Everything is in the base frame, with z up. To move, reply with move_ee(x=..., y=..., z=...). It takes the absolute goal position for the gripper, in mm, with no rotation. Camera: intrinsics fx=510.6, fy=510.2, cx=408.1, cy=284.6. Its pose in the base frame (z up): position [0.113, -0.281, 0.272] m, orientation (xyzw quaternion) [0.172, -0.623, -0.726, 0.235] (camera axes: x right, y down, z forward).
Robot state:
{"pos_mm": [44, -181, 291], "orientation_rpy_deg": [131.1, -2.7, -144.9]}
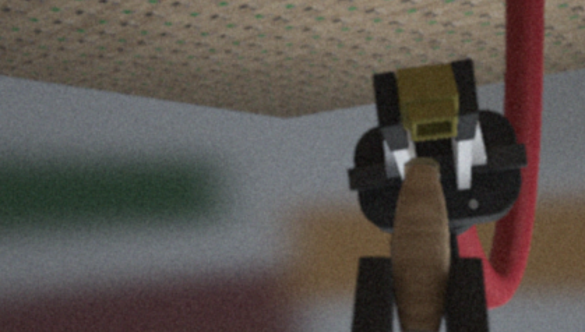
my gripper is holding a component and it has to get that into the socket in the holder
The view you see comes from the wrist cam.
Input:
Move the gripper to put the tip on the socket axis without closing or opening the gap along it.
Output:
move_ee(x=41, y=-185, z=289)
